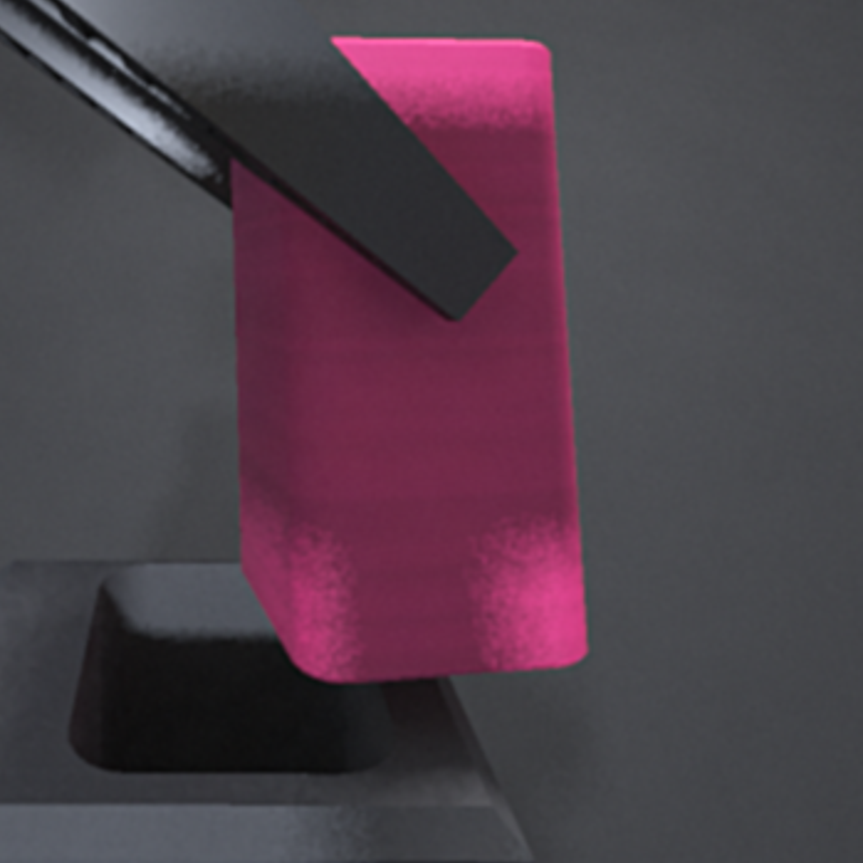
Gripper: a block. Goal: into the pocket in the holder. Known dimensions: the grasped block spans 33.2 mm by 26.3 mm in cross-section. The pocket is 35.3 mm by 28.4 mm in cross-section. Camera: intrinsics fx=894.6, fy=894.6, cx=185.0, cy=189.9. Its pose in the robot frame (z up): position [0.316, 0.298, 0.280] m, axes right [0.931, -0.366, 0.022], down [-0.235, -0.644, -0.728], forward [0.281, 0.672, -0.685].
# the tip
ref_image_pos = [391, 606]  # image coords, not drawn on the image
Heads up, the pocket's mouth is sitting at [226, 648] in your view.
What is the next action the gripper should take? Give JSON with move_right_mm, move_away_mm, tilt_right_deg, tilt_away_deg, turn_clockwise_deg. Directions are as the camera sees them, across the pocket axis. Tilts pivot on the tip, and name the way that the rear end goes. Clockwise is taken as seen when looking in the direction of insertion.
{"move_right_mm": -16.5, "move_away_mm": -2.9, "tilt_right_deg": 2, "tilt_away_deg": -9, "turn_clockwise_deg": 8}
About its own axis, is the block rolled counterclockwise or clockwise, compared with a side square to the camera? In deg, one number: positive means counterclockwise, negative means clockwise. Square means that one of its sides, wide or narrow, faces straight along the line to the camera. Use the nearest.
+19
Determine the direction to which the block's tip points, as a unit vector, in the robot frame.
[-0.24, -0.72, -0.65]
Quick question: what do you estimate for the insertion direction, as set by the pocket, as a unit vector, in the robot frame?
[-0.21, -0.60, -0.77]
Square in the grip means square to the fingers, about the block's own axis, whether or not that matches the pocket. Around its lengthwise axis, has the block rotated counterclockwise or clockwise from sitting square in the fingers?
Counterclockwise
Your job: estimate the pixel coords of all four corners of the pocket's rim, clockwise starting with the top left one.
[103, 564], [339, 564], [409, 774], [58, 773]
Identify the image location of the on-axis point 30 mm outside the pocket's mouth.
[225, 354]
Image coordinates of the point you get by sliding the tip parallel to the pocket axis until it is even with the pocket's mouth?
[391, 644]
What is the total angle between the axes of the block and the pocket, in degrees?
10°
